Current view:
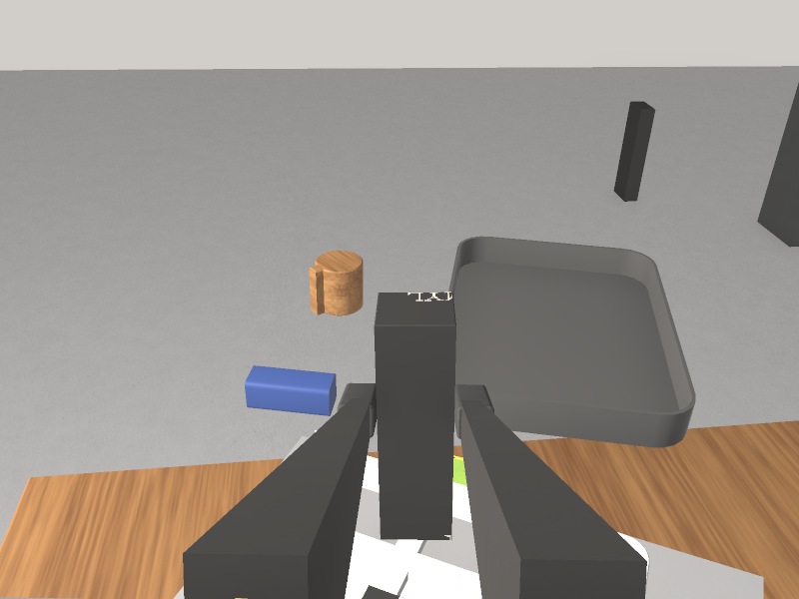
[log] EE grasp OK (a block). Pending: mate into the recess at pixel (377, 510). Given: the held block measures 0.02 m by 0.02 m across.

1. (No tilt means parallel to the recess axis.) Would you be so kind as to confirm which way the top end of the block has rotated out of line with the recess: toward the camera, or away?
Away

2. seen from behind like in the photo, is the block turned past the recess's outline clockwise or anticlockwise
anticlockwise

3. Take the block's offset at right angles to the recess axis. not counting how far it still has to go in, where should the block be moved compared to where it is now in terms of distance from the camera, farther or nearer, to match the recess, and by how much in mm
farther, 10.7 mm

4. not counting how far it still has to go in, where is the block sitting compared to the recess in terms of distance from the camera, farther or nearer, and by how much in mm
nearer, 10.7 mm

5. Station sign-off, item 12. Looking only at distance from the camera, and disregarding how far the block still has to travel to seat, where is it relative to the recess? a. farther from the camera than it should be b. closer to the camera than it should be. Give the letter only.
b

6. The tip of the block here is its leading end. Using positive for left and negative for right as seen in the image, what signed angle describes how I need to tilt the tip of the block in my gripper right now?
2.2°

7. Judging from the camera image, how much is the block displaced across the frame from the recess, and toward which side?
11.8 mm toward the right
